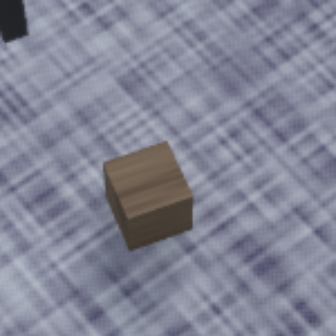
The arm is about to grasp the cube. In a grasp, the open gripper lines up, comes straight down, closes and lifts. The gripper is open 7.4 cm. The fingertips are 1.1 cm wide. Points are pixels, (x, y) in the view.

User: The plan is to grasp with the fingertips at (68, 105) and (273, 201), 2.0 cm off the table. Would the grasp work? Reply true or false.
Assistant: false
